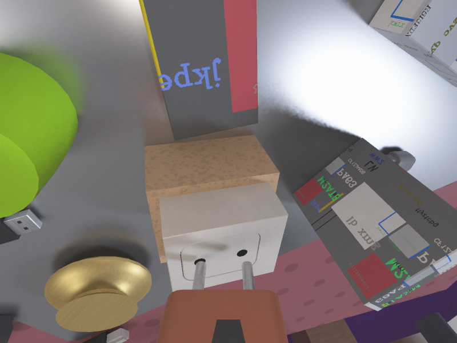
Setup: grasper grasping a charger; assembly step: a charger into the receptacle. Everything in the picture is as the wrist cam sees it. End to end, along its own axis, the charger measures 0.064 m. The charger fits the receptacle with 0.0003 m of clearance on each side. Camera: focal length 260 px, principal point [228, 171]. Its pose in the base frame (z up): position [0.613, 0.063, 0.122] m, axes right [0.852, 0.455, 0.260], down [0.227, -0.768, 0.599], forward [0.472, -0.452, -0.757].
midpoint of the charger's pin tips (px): [224, 264]
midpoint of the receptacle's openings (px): [221, 257]
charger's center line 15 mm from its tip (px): [223, 293]
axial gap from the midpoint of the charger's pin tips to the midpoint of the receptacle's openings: 5 mm
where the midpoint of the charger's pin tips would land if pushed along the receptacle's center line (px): [221, 254]
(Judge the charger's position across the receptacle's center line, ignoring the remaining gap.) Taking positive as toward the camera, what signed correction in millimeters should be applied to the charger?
-2 mm
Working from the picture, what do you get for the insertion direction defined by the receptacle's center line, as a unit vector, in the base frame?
[0.00, 0.00, -1.00]
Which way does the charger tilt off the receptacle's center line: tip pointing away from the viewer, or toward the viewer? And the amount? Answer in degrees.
18° away
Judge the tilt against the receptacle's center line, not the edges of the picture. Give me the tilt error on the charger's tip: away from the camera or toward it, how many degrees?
Away from the camera, 18°
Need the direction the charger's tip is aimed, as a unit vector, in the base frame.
[0.35, -0.12, -0.93]
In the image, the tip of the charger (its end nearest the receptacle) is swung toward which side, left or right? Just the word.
right
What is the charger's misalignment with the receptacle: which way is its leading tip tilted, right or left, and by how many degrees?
Right, 12 degrees
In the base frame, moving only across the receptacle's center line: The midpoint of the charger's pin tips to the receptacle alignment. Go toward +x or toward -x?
+x
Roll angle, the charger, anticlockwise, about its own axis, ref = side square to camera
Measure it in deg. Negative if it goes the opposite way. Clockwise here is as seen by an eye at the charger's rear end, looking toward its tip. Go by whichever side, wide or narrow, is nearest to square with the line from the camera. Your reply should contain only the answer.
1
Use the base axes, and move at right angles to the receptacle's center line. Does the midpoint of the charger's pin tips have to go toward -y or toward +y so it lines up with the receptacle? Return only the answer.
-y
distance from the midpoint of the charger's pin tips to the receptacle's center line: 2 mm
